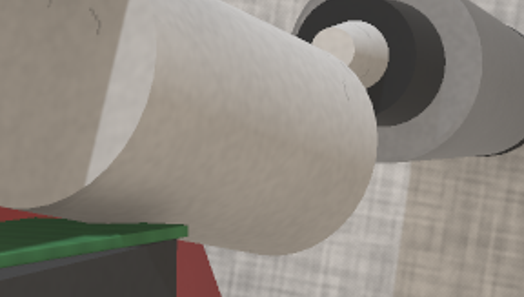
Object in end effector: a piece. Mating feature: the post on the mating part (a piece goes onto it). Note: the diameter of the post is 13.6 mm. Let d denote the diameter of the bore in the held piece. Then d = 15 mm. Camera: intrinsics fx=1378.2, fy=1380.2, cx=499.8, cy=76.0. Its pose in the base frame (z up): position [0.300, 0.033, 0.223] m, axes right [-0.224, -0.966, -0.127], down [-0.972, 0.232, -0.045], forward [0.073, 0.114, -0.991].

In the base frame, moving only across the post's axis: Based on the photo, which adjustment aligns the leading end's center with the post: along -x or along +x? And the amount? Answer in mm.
+x, 8.4 mm
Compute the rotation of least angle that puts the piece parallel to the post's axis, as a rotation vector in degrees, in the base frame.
[11, -13, 0]
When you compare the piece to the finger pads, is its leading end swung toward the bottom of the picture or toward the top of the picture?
Down
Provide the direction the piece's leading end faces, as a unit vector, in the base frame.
[-0.22, -0.19, -0.96]
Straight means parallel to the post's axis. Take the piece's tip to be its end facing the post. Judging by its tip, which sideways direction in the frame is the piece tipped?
Right
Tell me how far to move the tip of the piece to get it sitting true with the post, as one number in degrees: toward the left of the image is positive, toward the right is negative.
14°
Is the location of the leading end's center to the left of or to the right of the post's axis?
Left
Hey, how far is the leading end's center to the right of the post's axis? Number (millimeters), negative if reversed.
-1.2
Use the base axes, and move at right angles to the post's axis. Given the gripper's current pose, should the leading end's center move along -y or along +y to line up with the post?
-y
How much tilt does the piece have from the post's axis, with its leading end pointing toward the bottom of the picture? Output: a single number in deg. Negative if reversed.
10
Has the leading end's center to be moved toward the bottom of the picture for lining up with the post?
No
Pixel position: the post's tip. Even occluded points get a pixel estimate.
(332, 49)
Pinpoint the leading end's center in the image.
(283, 149)
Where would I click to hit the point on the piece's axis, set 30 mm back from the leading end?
(41, 69)
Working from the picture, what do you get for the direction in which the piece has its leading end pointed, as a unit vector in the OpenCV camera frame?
[0.36, 0.21, 0.91]
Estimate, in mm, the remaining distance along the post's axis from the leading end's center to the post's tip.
Can't tell exactly when looking along the axis: roughly 8 to 22 mm. A side view would help.
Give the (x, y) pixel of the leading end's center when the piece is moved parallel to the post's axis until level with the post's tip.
(319, 148)
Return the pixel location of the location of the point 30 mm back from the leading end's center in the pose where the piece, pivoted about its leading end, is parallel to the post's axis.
(142, 152)
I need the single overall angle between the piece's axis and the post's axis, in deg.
17°
